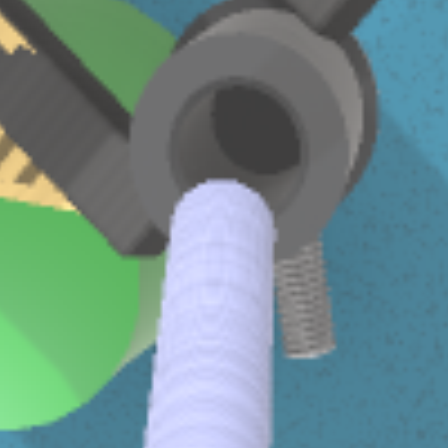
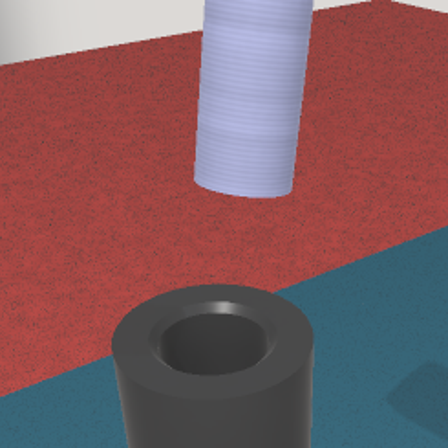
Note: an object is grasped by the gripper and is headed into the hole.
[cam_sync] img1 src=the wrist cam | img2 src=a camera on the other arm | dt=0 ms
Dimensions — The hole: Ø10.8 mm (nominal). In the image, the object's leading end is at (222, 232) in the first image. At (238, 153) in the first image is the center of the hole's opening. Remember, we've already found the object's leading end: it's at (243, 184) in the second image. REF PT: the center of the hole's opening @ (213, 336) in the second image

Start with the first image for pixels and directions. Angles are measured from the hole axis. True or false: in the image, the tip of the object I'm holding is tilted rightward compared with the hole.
False
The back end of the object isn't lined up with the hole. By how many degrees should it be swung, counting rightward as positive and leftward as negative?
-3.9°
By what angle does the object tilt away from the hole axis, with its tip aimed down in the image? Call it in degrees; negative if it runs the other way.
-12.6
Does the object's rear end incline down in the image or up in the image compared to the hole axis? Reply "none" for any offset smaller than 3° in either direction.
down
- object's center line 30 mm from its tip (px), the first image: (211, 396)
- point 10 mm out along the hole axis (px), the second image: (206, 241)
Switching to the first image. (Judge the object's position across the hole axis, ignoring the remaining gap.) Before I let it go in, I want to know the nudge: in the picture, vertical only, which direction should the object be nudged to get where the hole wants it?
Up
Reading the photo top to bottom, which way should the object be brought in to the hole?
Toward the top
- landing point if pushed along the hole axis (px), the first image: (239, 206)
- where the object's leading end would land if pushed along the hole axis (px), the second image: (247, 319)
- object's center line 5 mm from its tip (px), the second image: (248, 123)
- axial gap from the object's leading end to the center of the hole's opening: 13.9 mm
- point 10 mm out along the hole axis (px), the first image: (227, 169)
